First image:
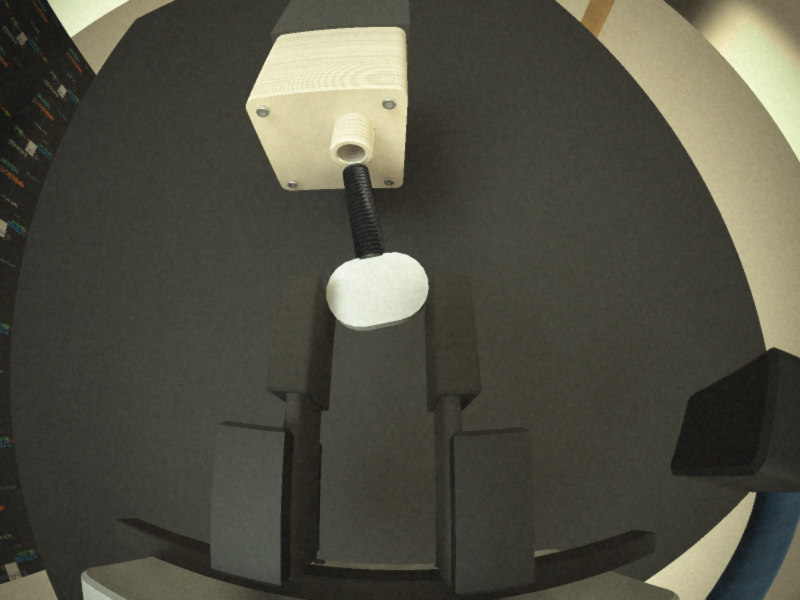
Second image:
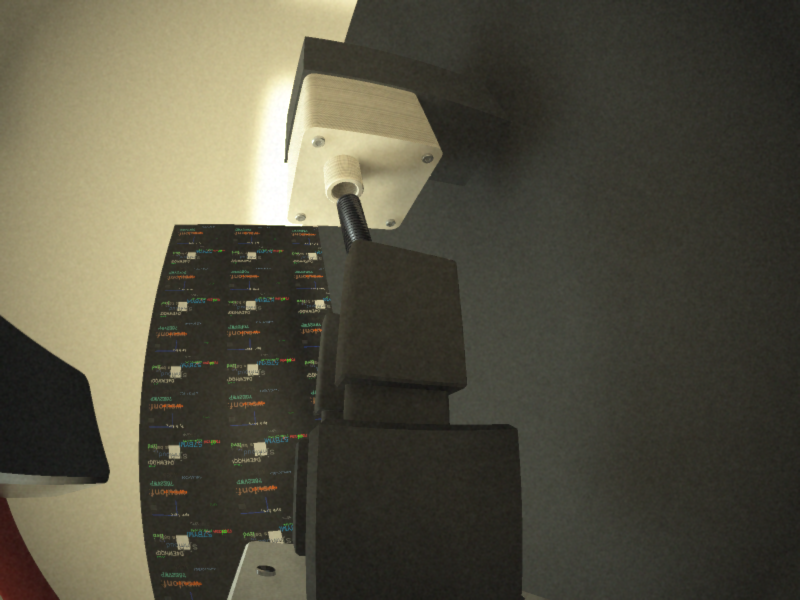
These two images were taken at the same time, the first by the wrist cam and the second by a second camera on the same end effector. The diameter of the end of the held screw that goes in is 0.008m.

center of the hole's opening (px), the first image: [351, 154]
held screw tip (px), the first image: [355, 171]
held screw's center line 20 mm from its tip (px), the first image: [365, 227]
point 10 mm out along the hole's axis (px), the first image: [348, 179]
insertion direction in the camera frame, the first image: [0.00, -0.96, 0.28]
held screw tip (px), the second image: [348, 202]
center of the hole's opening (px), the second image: [344, 191]
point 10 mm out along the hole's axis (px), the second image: [348, 213]
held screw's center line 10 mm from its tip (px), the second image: [353, 221]
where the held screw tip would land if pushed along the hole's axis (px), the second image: [346, 188]
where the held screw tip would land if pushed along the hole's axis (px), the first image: [356, 154]
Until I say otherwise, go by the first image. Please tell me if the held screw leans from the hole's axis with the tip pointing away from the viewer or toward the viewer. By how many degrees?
away, 3 degrees
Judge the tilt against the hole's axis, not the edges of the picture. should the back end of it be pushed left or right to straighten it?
left
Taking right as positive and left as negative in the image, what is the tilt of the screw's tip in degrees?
-11°
